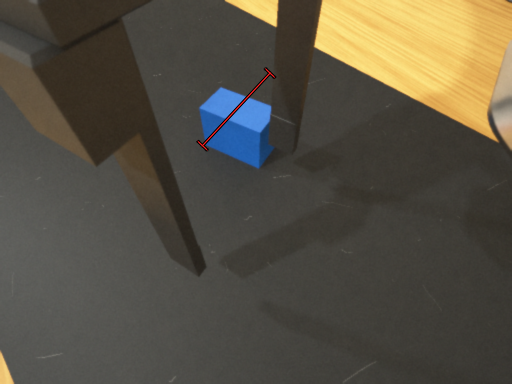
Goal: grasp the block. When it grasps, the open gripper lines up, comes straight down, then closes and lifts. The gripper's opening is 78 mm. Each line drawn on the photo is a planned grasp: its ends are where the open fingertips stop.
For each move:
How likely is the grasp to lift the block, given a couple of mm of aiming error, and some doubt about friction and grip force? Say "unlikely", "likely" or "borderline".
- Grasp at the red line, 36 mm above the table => unlikely
